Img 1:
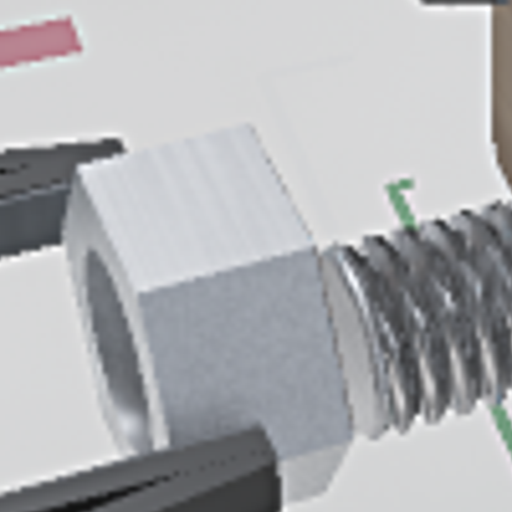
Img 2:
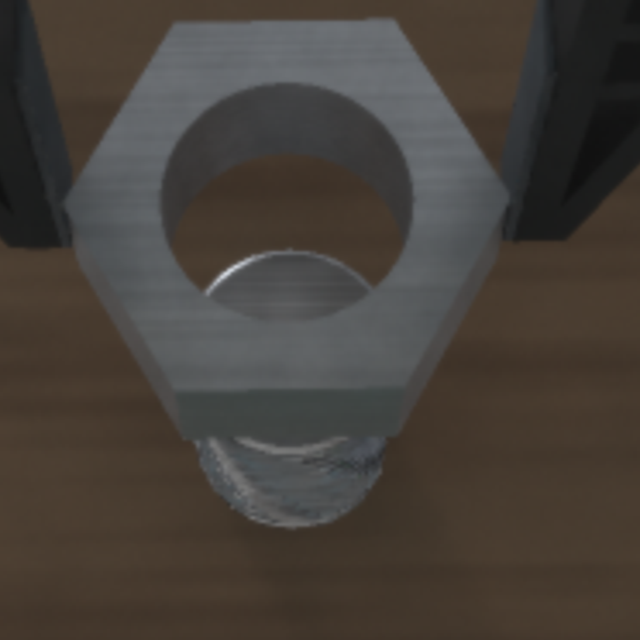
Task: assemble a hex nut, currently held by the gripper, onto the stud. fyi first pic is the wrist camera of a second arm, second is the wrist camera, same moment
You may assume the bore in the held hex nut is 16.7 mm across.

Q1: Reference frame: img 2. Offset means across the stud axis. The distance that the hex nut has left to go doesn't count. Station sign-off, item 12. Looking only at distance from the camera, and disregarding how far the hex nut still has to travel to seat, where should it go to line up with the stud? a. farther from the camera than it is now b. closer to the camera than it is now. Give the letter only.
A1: b
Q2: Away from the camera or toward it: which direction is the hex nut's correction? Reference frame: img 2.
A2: Toward the camera.
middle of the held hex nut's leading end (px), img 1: (290, 309)
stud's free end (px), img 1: (343, 345)
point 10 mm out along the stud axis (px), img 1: (220, 379)
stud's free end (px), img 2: (290, 349)
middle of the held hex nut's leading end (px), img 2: (287, 263)
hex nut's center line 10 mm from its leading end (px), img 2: (287, 218)
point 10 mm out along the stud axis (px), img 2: (289, 309)
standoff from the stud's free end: 4 mm
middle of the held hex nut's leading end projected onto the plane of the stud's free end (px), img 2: (287, 281)
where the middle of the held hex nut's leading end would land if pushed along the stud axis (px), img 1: (341, 295)
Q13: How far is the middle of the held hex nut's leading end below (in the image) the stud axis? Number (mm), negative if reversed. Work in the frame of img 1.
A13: -4
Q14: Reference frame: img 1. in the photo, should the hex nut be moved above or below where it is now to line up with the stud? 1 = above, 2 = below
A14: 2
